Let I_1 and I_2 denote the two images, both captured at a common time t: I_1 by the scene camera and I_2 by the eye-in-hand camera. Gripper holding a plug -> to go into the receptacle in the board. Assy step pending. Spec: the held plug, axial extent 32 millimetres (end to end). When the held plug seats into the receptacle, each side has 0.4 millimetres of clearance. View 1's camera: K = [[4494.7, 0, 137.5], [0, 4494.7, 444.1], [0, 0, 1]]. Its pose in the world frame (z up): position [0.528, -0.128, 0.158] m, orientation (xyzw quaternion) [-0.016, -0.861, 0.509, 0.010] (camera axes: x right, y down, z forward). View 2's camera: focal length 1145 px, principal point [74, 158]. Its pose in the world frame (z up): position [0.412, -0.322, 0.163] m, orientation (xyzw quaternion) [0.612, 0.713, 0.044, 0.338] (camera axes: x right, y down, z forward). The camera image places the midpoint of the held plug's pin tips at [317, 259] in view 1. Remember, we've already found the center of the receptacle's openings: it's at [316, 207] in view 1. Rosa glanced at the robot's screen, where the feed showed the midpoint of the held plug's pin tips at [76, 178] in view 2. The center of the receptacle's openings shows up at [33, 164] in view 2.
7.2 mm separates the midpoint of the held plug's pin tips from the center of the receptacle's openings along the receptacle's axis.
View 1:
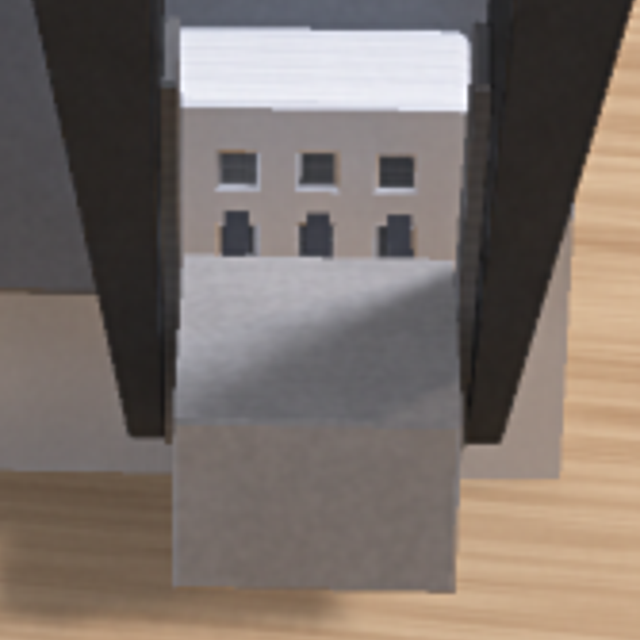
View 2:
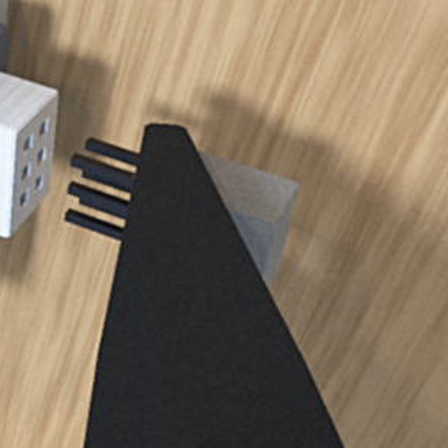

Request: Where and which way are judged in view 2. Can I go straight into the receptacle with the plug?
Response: Yes. It's lined up and straight, so slide it straight in.
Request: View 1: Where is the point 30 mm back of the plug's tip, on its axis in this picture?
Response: [315, 493]
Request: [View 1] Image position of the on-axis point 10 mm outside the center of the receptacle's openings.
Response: [317, 277]
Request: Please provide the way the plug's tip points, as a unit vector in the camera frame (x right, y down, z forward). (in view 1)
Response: [0.04, -0.48, 0.88]
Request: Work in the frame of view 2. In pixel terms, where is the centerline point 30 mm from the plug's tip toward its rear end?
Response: [265, 244]
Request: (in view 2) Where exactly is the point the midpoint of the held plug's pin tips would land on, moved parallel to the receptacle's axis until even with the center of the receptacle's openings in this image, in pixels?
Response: [34, 164]
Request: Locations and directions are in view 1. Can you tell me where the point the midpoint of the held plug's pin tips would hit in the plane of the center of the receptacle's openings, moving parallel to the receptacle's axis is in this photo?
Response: [316, 209]
